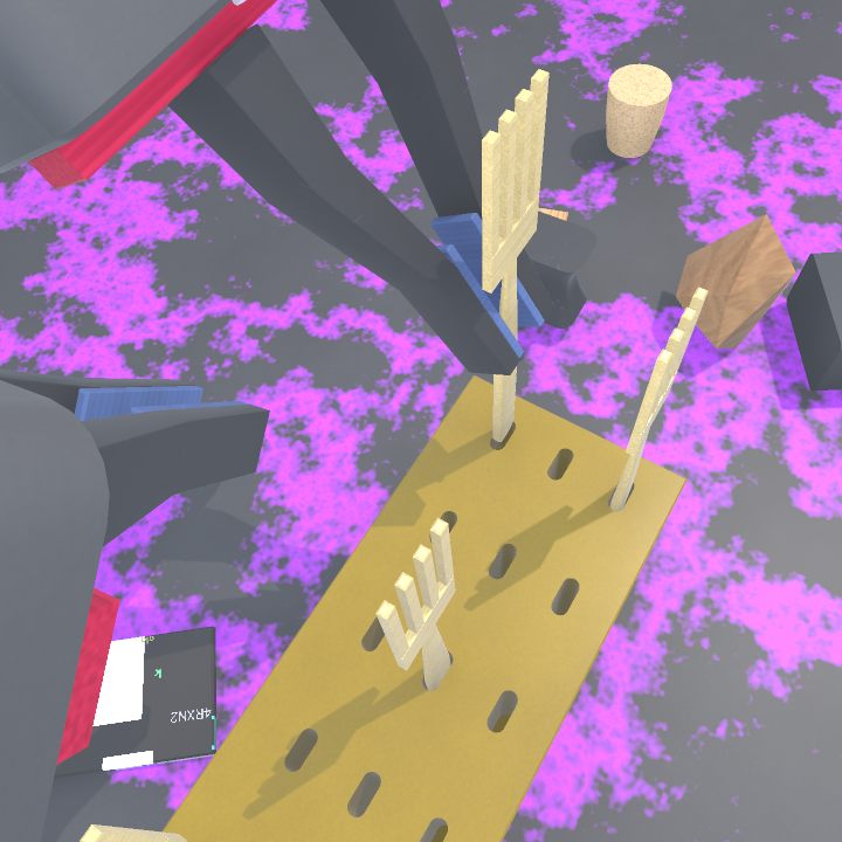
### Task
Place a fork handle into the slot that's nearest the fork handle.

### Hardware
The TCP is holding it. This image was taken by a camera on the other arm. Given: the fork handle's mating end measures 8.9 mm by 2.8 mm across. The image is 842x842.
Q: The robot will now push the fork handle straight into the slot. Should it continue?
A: Yes. It's lined up and straight, so slide it straight in.
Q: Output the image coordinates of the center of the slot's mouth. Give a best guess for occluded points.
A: (502, 434)
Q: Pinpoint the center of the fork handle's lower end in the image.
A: (502, 434)
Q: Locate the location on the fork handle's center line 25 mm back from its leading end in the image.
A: (504, 388)
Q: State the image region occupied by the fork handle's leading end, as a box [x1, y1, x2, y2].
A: [496, 426, 509, 442]
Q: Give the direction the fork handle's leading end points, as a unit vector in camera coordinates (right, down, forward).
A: [0.07, 0.49, 0.87]
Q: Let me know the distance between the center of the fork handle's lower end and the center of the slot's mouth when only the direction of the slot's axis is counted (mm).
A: 0.1
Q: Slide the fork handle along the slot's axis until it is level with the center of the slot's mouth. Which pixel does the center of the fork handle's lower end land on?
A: (502, 434)
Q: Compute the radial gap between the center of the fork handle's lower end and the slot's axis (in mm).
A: 0.0
